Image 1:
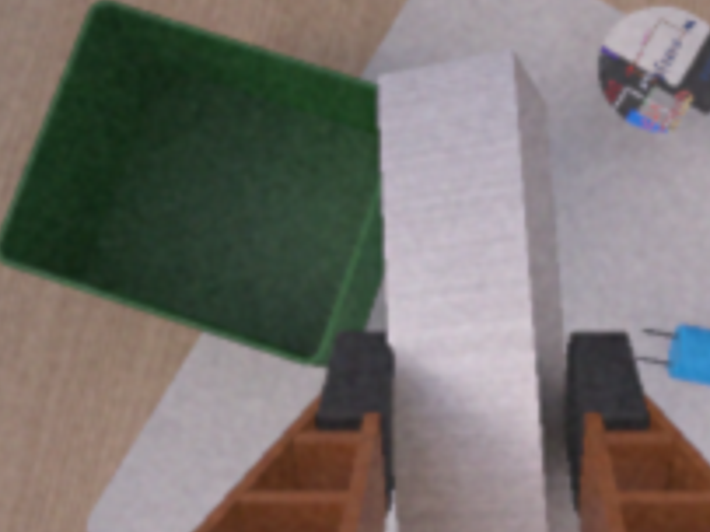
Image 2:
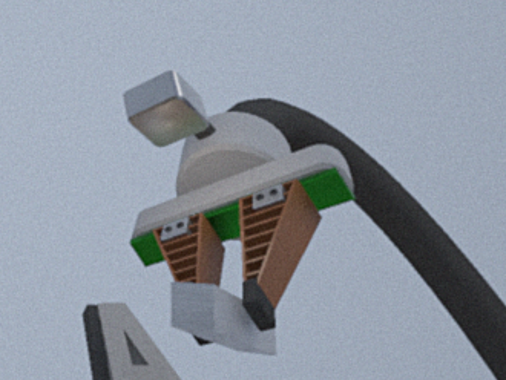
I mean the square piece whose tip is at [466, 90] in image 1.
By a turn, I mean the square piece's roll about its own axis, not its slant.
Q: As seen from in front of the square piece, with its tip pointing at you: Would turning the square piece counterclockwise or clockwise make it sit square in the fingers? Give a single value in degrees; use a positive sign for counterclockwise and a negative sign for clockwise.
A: 17.6

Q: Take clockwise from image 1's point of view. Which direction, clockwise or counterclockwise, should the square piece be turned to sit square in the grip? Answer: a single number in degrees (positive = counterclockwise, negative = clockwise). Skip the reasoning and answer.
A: -17.6

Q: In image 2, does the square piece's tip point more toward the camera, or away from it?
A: Toward

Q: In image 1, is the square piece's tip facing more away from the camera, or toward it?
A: Away
